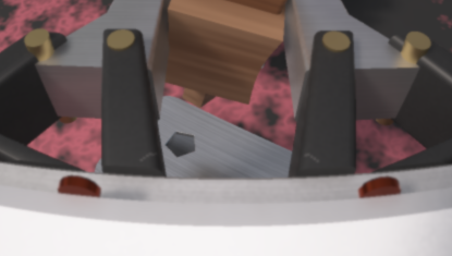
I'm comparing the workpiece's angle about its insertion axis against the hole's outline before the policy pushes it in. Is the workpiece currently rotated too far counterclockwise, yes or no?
Yes.
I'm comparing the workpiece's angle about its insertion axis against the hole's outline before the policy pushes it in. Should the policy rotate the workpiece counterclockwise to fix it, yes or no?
No.
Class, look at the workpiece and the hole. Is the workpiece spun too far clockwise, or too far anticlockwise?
anticlockwise
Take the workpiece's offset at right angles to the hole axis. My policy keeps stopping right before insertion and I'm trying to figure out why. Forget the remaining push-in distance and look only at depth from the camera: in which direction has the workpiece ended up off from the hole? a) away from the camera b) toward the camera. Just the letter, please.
a
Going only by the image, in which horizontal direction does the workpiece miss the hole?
Rightward
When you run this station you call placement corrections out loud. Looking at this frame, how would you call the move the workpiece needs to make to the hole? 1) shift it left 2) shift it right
1
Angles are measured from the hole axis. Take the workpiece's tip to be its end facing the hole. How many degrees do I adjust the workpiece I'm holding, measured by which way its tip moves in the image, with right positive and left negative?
12°
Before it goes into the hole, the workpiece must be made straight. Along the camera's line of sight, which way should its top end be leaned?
Away from the camera
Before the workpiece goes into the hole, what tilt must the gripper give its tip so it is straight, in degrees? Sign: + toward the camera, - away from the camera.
+8°
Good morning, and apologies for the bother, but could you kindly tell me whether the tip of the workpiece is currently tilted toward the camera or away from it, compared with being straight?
Away
